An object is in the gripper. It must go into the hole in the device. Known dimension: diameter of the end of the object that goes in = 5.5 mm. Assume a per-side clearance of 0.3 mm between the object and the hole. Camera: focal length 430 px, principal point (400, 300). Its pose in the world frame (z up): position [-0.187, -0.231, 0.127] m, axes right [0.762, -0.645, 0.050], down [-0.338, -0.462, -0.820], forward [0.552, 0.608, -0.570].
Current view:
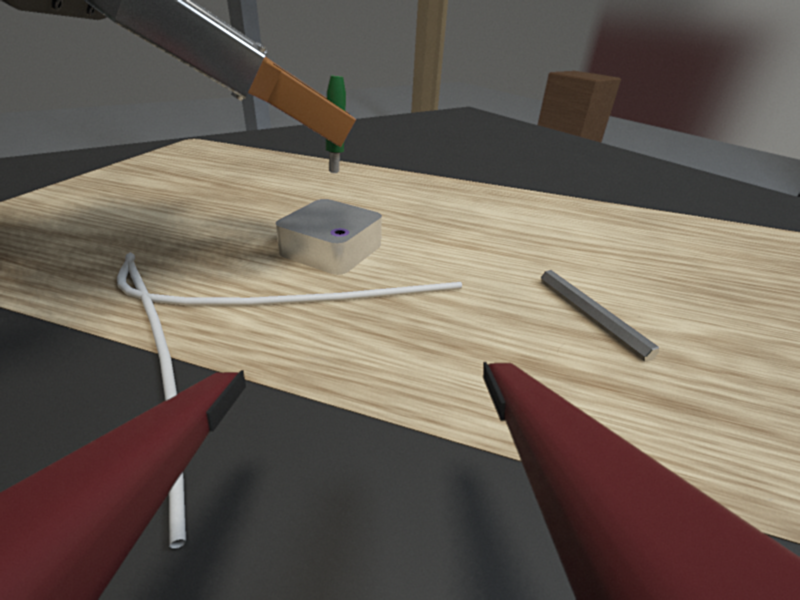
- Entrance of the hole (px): (339, 232)
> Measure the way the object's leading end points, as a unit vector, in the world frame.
[-0.11, -0.03, -0.99]
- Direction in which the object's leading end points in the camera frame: [-0.11, 0.87, 0.49]
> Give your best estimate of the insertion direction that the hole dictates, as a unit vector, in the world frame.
[0.00, 0.00, -1.00]
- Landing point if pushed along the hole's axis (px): (336, 231)
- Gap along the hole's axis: 33 mm
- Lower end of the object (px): (333, 172)
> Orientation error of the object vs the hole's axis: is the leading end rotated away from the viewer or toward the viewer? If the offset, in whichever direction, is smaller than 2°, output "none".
Toward
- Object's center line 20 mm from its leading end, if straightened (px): (332, 132)
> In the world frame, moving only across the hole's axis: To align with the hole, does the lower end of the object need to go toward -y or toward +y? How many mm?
2 mm -y
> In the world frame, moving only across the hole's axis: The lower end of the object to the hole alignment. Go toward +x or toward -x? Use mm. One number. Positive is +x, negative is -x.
1
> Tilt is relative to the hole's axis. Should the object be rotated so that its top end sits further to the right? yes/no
no
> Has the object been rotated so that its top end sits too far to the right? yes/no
yes
